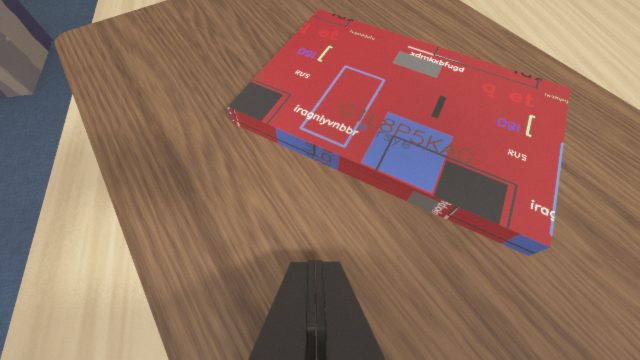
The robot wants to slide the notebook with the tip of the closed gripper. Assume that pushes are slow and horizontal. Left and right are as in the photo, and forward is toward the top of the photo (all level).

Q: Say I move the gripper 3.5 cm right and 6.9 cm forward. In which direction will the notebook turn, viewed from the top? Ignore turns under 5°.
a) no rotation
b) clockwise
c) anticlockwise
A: a
